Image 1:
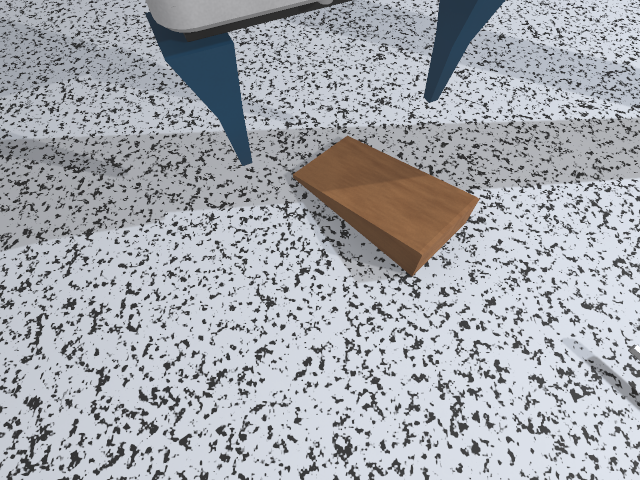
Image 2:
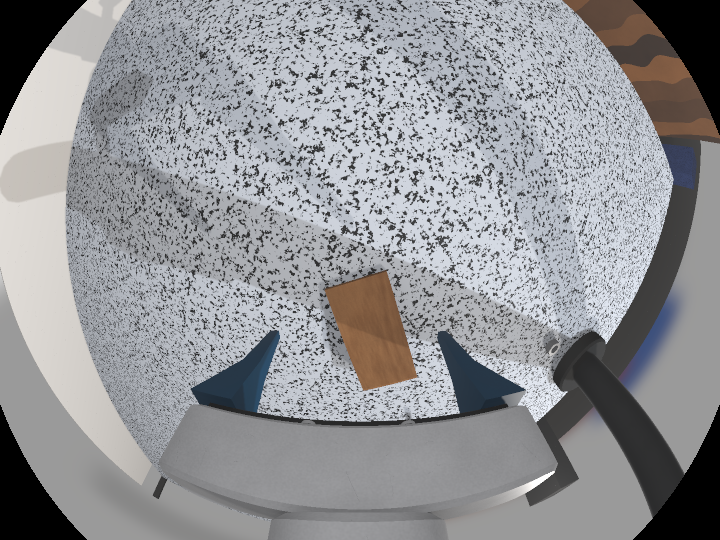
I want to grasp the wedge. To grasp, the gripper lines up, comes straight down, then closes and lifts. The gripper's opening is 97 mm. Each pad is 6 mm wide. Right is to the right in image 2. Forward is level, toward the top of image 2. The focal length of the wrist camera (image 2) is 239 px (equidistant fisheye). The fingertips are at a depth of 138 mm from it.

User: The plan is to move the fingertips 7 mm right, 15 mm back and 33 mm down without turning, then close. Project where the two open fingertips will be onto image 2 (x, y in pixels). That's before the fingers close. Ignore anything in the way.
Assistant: (303, 324) and (431, 323)

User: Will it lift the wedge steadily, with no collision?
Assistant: Yes.

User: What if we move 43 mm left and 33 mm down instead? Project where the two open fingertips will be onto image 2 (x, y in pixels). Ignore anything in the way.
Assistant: (240, 305) and (366, 308)

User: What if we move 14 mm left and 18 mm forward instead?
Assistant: (252, 307) and (418, 309)
